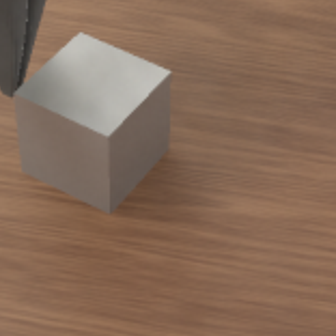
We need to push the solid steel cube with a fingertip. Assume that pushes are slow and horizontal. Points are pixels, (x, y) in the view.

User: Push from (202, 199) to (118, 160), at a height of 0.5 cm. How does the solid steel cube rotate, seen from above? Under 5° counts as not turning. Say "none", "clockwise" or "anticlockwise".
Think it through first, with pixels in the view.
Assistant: In the view, it goes mostly left.
The center of mass is at (95, 122). Projected to the push's height, it's at (96, 150).
The push's line passes through the center of mass.
Pushing left, through the center of mass, slides it with almost no turn.
Answer: none
